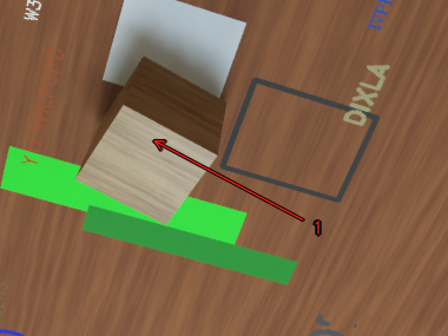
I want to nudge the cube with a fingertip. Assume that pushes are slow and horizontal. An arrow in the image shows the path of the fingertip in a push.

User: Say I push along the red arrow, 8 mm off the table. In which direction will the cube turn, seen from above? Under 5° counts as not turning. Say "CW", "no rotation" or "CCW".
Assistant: CW
